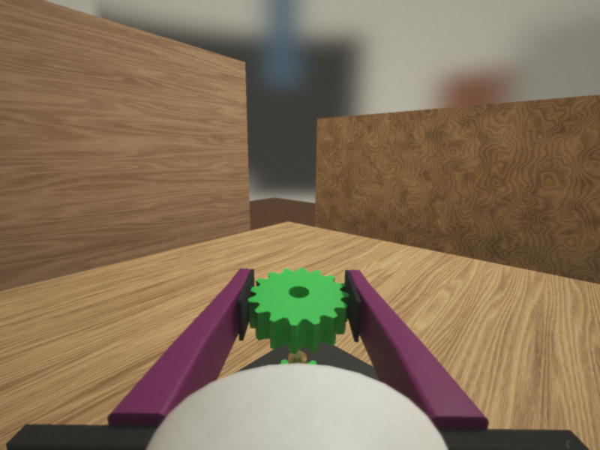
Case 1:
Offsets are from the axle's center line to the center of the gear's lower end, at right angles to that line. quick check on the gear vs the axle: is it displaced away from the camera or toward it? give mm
away from the camera, 2.2 mm
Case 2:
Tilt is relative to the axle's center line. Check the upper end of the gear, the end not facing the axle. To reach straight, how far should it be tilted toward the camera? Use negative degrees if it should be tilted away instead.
-7°
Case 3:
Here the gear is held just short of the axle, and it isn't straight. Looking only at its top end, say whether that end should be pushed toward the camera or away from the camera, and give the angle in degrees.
Away from the camera, 7°
